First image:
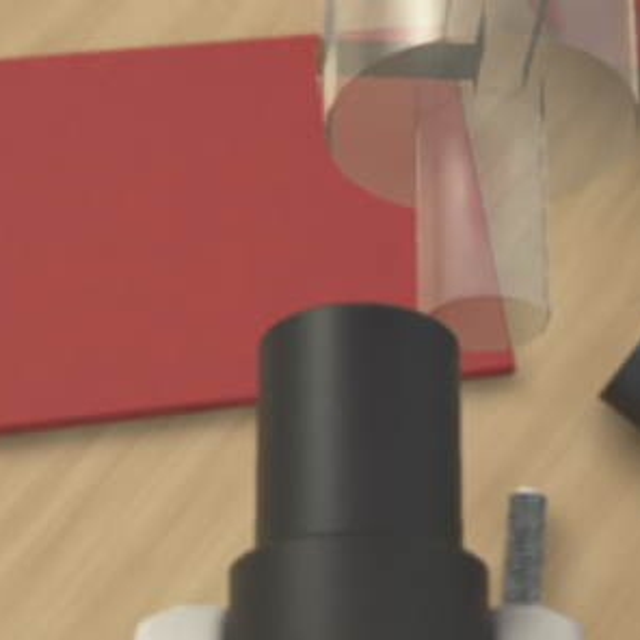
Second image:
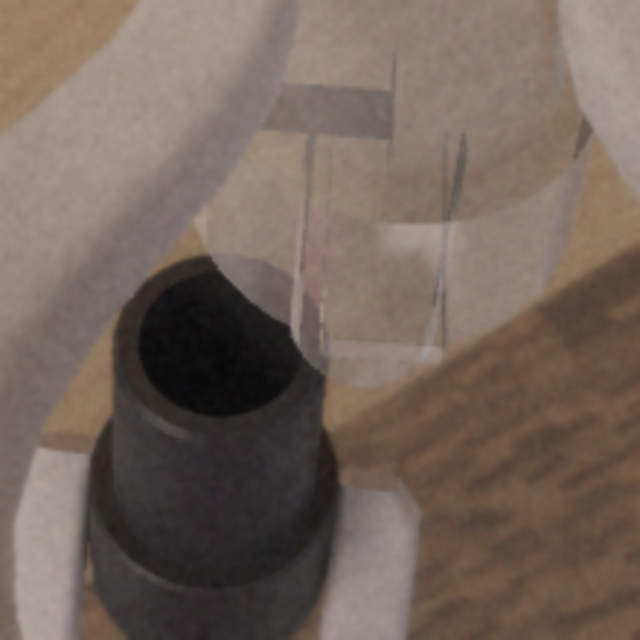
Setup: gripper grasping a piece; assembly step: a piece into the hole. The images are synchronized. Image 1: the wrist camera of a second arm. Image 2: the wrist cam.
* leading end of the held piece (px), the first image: (484, 324)
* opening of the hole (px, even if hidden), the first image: (358, 345)
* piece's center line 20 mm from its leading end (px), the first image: (478, 45)
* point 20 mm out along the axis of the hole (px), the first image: (358, 60)
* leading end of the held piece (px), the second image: (362, 324)
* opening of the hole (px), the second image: (221, 341)
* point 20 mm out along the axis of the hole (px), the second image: (232, 122)
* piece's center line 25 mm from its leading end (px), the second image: (401, 35)
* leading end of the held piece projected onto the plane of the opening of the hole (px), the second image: (360, 342)
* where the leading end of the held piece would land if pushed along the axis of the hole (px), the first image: (485, 352)
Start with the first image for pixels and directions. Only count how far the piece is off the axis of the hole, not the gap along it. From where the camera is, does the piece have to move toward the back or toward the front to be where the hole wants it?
front
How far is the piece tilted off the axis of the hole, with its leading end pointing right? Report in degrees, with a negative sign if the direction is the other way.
0
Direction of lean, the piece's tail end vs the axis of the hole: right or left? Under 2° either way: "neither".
neither
